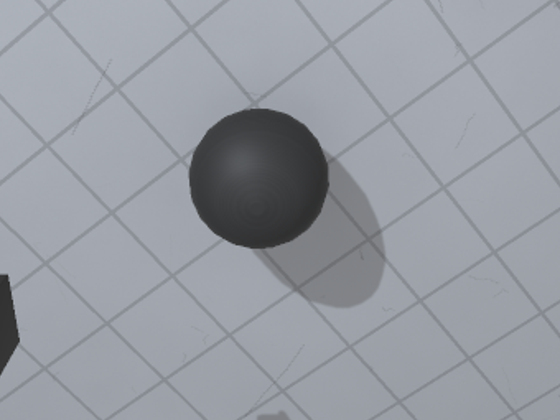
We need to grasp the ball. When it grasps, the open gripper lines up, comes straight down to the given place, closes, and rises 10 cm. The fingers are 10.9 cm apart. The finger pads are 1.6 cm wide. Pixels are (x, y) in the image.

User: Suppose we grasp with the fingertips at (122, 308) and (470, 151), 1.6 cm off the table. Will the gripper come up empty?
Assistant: Yes
